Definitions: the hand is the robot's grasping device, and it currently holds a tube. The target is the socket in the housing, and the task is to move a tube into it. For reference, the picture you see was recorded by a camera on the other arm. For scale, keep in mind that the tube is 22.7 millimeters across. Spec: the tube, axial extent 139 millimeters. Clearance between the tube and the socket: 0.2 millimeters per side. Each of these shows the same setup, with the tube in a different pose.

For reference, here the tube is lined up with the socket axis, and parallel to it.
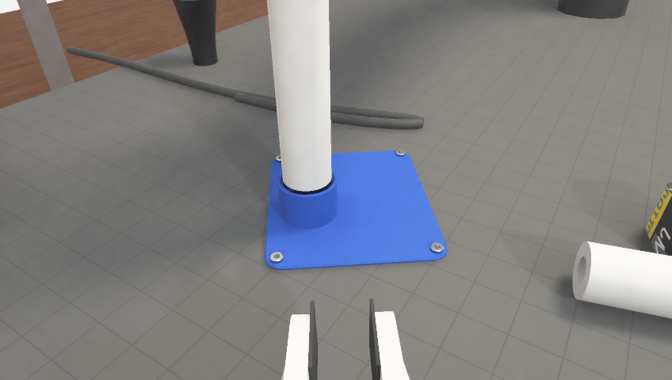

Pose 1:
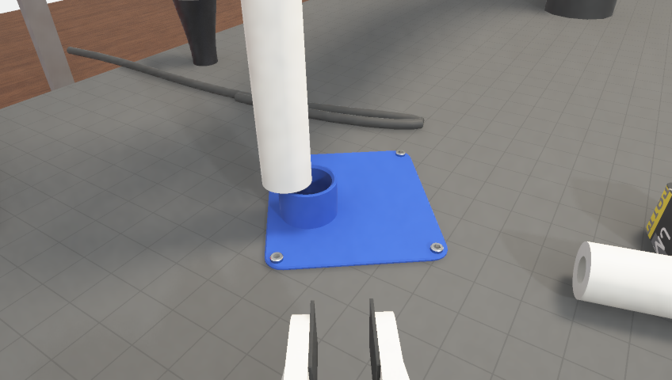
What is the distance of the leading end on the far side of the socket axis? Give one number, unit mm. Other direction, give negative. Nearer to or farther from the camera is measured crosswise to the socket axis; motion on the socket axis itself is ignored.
-2
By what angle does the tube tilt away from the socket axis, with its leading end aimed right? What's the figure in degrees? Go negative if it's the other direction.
0
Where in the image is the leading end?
(287, 180)
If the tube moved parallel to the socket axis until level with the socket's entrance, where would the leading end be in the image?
(287, 182)
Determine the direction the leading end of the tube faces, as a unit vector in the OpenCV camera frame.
[0.02, 0.86, 0.50]

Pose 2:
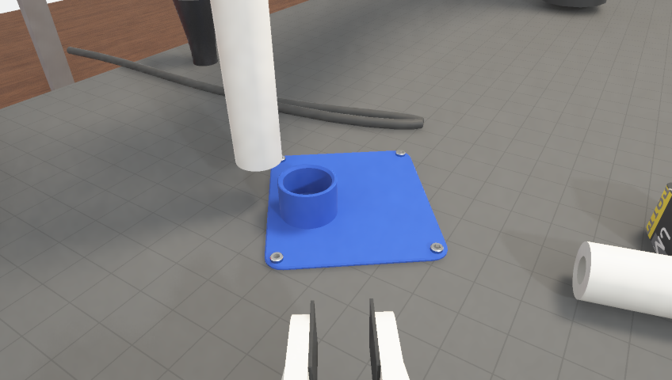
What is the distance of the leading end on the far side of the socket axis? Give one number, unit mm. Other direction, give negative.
18
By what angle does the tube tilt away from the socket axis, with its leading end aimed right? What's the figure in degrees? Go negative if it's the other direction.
0
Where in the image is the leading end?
(259, 159)
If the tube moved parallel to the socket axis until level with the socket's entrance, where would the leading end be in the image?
(259, 162)
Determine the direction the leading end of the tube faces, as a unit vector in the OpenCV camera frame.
[0.01, 0.82, 0.57]

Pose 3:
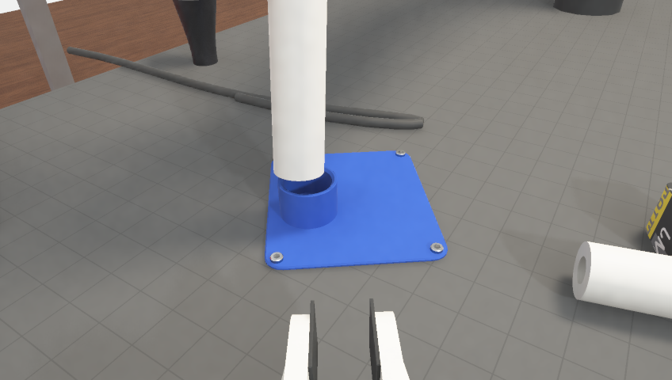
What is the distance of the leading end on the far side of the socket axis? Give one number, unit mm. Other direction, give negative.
-4
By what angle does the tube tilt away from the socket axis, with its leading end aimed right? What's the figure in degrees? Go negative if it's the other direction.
-3
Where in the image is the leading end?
(299, 170)
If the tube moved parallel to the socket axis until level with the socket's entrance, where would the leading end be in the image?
(299, 183)
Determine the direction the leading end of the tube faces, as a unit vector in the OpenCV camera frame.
[-0.03, 0.90, 0.44]
